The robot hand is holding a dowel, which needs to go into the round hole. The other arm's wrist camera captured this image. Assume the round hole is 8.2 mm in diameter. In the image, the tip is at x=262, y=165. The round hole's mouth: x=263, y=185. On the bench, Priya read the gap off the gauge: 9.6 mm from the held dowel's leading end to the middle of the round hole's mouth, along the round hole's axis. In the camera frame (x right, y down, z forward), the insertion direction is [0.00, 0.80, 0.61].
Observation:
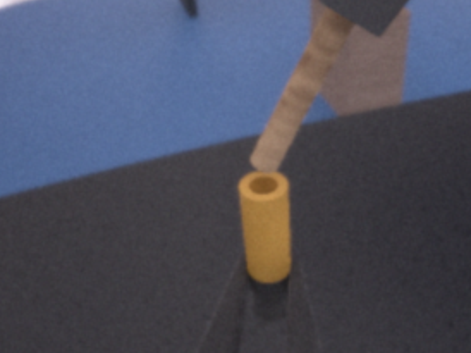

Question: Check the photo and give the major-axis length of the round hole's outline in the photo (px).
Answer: 30
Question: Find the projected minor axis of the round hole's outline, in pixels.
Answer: 18
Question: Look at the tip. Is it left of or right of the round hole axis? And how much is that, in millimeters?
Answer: 0.1 mm right
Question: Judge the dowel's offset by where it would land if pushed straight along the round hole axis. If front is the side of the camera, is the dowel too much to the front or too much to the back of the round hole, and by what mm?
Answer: Too much to the front, 4.0 mm.
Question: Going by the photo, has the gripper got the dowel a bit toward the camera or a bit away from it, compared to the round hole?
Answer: A bit toward the camera, 4.0 mm.
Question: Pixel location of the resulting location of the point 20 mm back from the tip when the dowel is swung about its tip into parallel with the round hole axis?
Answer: x=258, y=96
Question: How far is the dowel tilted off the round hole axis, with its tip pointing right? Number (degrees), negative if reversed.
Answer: -25
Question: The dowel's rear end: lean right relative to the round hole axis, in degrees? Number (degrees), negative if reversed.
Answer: 25
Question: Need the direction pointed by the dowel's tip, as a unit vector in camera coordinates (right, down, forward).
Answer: [-0.43, 0.72, 0.54]
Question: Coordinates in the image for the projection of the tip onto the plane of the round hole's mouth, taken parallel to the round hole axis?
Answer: x=264, y=194
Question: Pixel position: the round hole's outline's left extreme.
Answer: x=248, y=186
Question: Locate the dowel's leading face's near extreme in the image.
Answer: x=263, y=172
